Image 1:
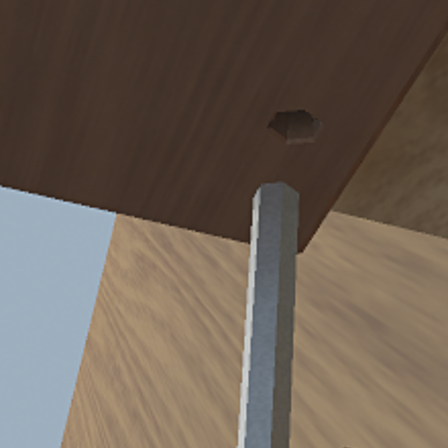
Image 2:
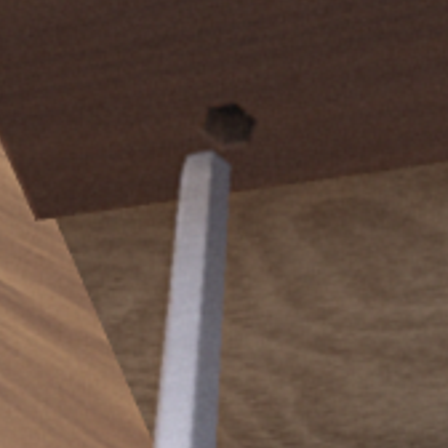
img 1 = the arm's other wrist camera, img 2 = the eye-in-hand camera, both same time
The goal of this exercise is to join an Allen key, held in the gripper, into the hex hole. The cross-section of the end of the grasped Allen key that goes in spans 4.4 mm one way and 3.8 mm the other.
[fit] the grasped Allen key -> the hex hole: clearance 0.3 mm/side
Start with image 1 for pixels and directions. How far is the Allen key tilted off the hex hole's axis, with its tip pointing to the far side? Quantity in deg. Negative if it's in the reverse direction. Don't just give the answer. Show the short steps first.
Tip at (276, 193)
20 mm back along its center line: (266, 378)
If it were straight, that would be at (261, 384)
The difference has a component of 6.2 px to the near side
At about 5.38 px/mm, that's 6.2 / 5.38 = 1.2 mm
Its rear end leans asin(1.2 / 20) = 3° that way, so its tip points to the far side
Final answer: 3

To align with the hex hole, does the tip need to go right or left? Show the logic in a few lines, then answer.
Tip at (276, 193), hex hole at (295, 127)
Gap along the axis ≈ 7.5 mm
Pushed straight in, it lands at (281, 130)
Its miss has a component of 13.4 px left
Scale that way ≈ 10.34 px/mm
Offset = 13.4 / 10.34 = 1.3 mm
Final answer: Right

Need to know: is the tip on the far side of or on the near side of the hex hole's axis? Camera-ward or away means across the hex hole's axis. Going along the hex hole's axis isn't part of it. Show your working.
Image 1: tip at (276, 193), hex hole at (295, 127)
Image 2: tip at (206, 168), hex hole at (228, 126)
Let g be the gap along the axis, d the offset away from image 1's camera, and s the offset to the right in image 1
s ≈ -1.3 mm
In image 1 it looks 6.3 mm out along the axis: 0.79 g + 0.62 d = 6.3
In image 2 it looks -1.3 mm across the axis (right is positive): -0.79 d + 0.61 s = -1.3
Solving: g = 7.5 mm, d = 0.6 mm
Final answer: Far side
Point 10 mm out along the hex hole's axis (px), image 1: (289, 212)
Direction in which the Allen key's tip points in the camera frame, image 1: [0.04, -0.80, 0.59]
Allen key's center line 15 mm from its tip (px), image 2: (196, 285)
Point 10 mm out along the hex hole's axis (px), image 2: (217, 194)
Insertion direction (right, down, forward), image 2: [0.11, -0.60, 0.79]
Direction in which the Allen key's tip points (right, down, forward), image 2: [0.05, -0.59, 0.80]
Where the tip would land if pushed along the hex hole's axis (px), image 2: (214, 119)
